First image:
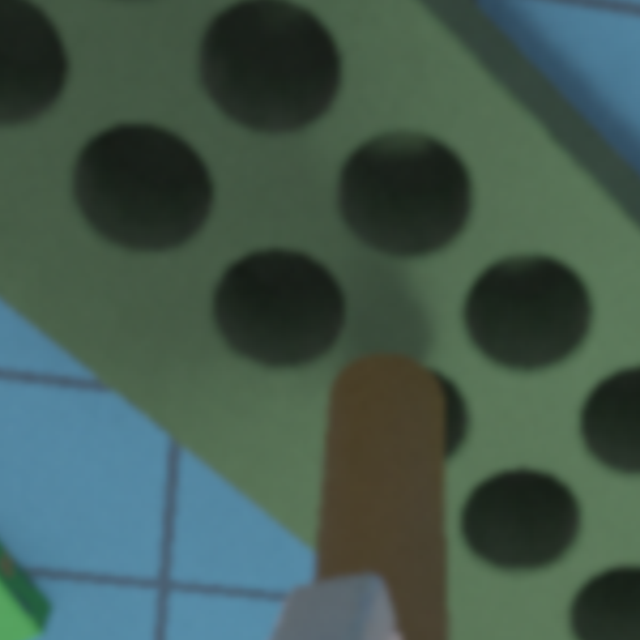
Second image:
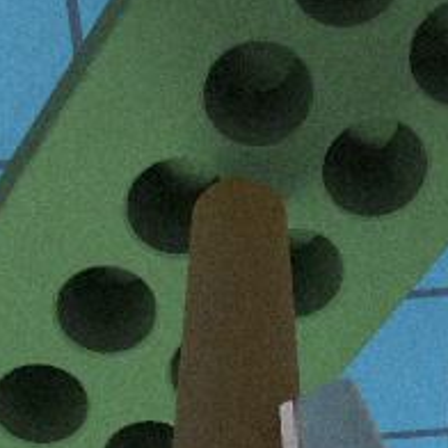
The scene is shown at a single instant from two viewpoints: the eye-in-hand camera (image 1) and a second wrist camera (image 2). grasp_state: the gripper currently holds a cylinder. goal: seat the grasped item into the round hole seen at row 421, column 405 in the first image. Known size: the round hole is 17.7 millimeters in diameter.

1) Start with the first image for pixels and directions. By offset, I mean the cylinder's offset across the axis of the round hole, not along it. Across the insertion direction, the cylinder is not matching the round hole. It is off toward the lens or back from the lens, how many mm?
Toward the lens, 9.9 mm.
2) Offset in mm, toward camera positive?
9.9 mm
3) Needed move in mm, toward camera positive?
-9.9 mm
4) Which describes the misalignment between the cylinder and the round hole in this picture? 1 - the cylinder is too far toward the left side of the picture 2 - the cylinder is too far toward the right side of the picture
1
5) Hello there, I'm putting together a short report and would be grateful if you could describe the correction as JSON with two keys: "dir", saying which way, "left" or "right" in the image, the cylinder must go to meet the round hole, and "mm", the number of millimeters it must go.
{"dir": "right", "mm": 2.7}
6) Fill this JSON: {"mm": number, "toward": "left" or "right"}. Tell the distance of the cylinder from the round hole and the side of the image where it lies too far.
{"mm": 2.7, "toward": "left"}
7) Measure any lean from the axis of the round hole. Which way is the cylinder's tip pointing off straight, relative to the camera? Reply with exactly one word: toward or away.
toward
